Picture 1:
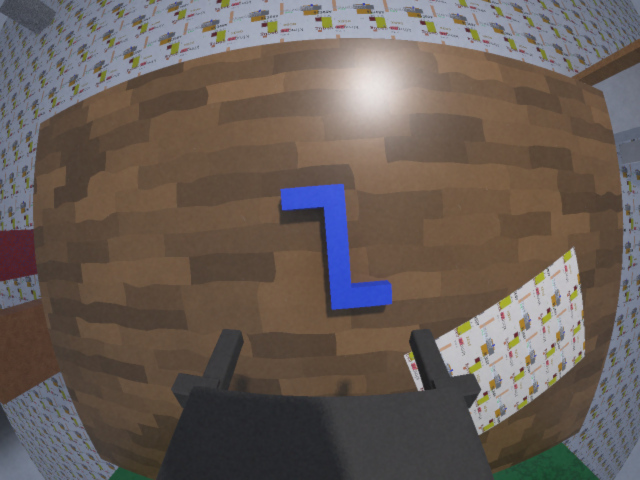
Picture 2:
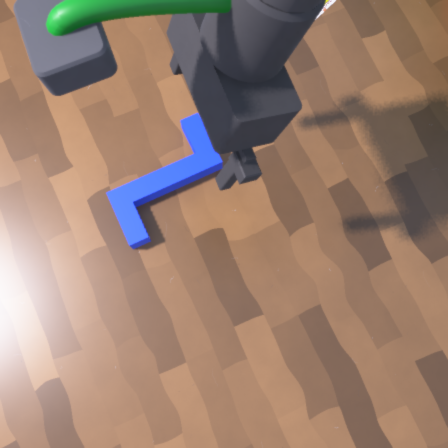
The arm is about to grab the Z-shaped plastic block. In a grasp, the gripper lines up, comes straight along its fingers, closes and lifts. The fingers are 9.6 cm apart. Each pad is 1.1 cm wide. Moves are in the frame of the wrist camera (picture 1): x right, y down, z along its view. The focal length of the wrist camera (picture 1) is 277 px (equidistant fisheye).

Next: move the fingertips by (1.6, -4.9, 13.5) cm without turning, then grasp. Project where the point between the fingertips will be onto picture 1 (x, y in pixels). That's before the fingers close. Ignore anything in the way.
(338, 246)

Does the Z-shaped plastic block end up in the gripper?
Yes.

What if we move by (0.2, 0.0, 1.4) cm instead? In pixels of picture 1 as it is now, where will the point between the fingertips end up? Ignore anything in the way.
(328, 331)

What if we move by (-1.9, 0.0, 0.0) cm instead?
(292, 339)
